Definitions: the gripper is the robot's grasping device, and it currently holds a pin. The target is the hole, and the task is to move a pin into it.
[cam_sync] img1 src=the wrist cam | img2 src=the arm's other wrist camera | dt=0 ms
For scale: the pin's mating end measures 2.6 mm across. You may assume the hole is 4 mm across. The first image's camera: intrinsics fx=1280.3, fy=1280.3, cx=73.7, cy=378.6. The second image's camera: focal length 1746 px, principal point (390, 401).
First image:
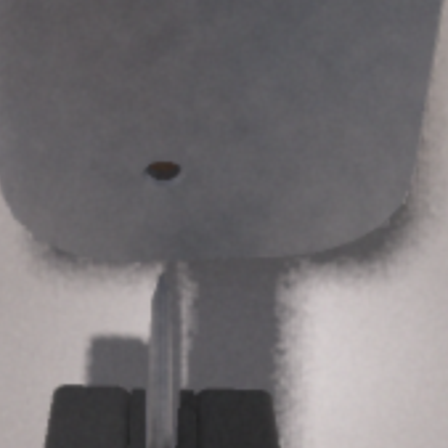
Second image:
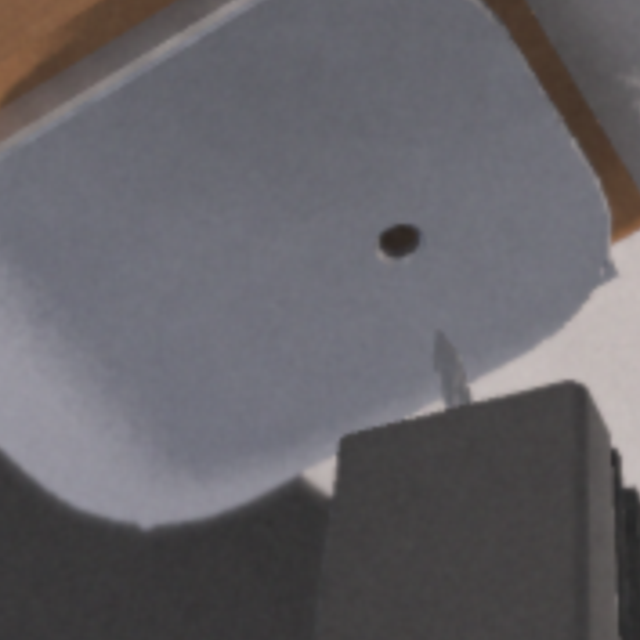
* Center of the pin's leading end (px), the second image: (438, 330)
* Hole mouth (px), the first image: (163, 174)
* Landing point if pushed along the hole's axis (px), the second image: (412, 239)
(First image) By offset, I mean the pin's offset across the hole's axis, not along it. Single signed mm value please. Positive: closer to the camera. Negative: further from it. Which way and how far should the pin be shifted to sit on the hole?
1.3
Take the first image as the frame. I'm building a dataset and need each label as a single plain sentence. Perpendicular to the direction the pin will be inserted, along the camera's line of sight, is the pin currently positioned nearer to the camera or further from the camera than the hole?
It is positioned further from the camera.
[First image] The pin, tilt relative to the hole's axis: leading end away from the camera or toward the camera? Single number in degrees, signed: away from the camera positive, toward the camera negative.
0
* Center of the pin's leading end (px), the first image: (162, 273)
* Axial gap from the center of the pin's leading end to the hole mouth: 13.7 mm
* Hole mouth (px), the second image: (400, 245)
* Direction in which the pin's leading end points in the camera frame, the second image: [-0.16, -0.67, 0.72]
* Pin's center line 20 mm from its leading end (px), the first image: (160, 425)
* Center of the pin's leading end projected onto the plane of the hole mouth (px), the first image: (163, 180)
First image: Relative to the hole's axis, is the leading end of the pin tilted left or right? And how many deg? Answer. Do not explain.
0°
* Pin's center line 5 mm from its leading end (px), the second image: (448, 367)
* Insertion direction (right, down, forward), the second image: [-0.16, -0.67, 0.72]
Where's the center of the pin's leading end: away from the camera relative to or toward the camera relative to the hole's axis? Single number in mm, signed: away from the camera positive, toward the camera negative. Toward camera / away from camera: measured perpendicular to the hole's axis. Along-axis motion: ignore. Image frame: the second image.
-0.2
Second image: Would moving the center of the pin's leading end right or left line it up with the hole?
Left
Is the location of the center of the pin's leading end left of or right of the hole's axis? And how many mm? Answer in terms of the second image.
Right, 1.2 mm
